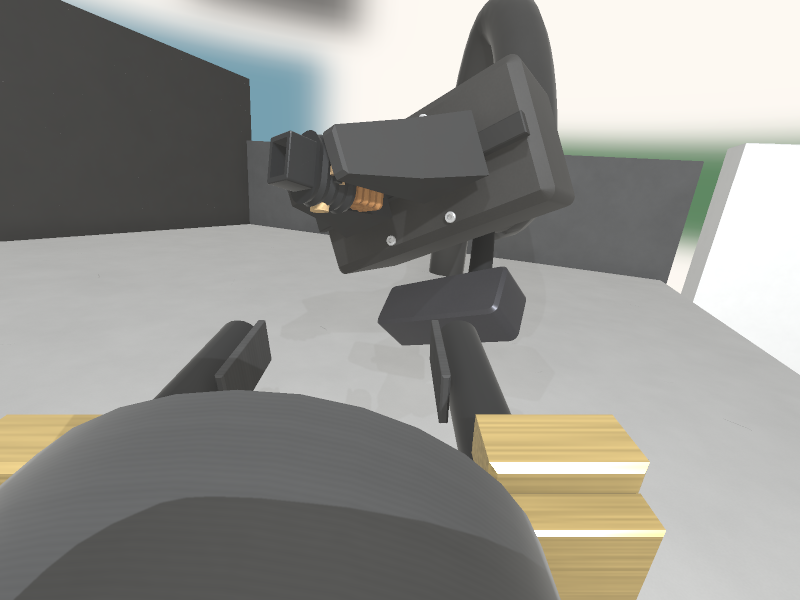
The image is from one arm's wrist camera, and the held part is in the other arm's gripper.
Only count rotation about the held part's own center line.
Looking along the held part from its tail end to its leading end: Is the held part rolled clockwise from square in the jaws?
No

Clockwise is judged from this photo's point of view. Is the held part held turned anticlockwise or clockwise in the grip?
Clockwise
